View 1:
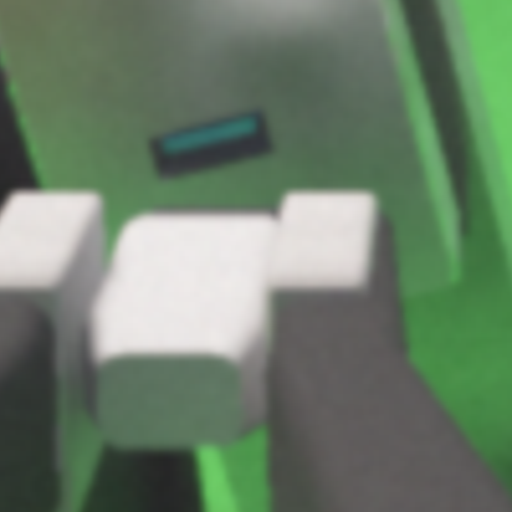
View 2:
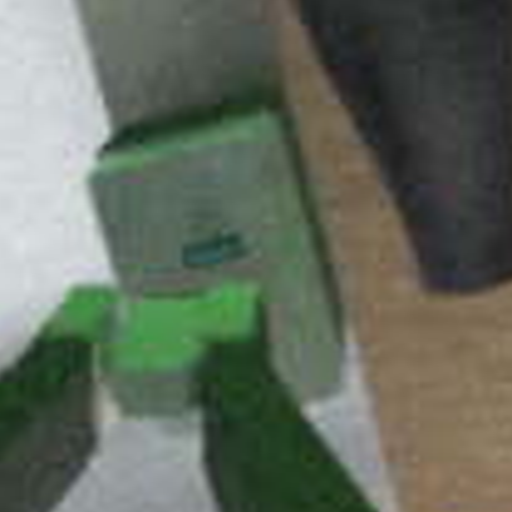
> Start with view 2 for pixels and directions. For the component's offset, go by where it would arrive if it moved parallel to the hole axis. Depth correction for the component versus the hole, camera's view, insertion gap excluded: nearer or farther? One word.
nearer
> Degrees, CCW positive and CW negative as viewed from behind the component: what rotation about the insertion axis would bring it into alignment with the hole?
15°
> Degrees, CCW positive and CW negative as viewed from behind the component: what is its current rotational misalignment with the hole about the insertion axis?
-15°
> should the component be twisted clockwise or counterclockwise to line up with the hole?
counterclockwise
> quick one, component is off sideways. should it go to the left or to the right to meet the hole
to the right
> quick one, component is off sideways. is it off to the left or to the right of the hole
to the left
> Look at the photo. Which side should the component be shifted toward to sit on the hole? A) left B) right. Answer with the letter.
B
